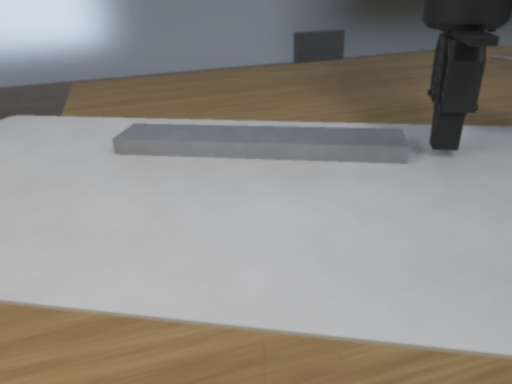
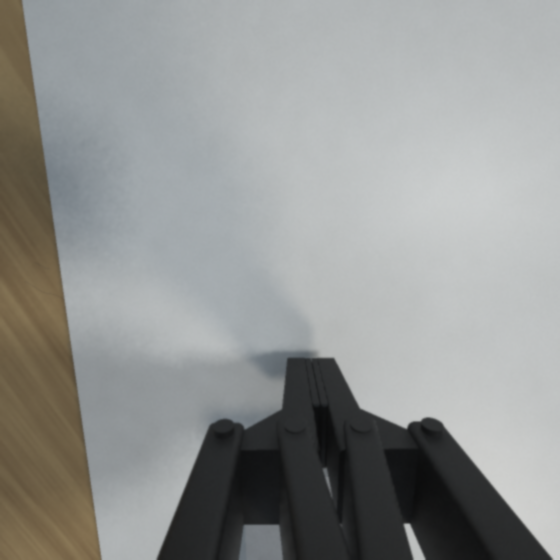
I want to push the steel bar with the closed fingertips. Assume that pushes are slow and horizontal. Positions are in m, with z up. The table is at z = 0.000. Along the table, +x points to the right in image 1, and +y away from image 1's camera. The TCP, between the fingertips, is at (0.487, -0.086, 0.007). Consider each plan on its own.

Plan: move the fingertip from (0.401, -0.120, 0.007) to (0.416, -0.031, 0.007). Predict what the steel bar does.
It slides, and turns counterclockwise by about 30° (seen from above).

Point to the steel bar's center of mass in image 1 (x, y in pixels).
(257, 141)

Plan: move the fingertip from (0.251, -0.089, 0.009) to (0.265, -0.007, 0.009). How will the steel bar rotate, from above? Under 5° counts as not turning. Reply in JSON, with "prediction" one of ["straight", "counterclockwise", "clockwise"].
{"prediction": "clockwise"}

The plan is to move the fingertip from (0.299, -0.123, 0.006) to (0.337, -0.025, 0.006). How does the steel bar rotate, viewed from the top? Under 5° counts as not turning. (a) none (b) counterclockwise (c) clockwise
c

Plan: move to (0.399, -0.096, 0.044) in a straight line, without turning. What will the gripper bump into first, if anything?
Nothing
